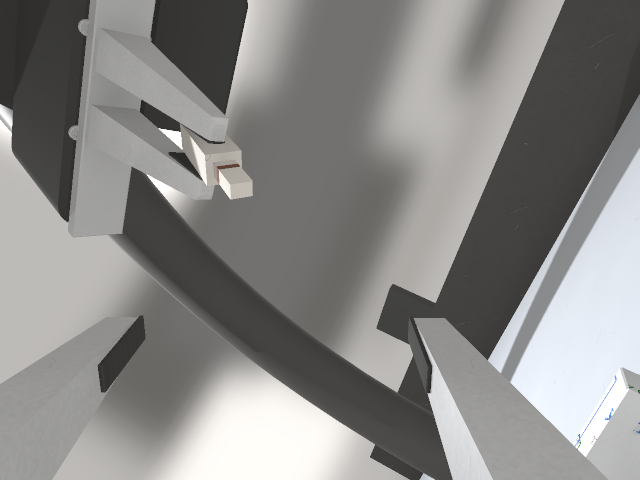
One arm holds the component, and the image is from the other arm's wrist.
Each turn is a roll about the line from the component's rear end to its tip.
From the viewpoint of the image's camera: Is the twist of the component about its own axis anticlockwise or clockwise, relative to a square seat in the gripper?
anticlockwise

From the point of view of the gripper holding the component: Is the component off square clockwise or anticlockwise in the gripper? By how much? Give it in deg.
clockwise, 15°

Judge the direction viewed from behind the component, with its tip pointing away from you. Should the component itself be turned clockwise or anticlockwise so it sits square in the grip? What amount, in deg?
anticlockwise, 15°

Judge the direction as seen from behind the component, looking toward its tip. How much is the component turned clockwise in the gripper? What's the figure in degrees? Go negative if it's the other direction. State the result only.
+15
